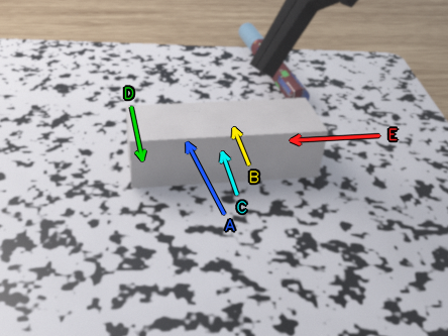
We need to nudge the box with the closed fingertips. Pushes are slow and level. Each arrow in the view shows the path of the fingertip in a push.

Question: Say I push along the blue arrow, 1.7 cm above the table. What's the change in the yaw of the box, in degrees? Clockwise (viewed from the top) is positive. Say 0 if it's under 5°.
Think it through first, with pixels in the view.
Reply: The push goes from (224, 213) to (187, 143).
In the view, it goes mostly up.
The center of mass is at (221, 141).
The push's line passes left of the center of mass.
Pushing up, left of the center of mass, turns it clockwise.
Answer: 26
